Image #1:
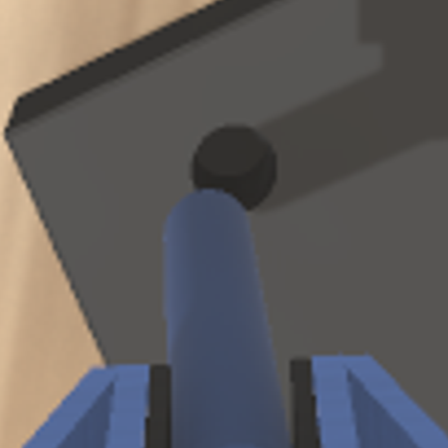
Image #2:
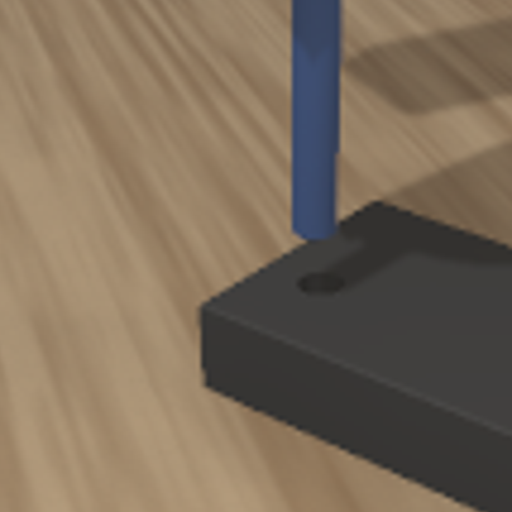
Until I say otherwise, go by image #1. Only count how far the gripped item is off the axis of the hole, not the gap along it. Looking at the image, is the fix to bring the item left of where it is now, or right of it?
The fix is to bring it right.

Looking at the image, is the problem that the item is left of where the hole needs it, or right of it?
It's left of it.

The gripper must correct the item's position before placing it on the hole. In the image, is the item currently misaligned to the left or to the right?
To the left

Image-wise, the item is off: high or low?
Low

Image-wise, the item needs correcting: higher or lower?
Higher

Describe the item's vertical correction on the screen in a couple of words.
Move it up
